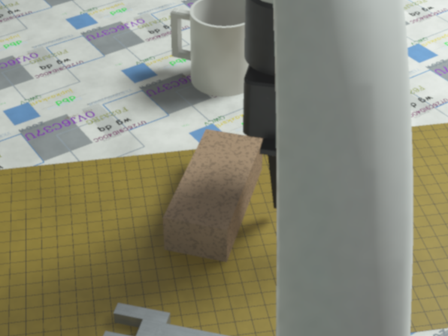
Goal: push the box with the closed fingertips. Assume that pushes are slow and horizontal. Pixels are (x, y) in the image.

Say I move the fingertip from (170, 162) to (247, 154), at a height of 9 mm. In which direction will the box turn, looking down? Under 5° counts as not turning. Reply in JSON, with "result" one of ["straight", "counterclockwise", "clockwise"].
{"result": "clockwise"}
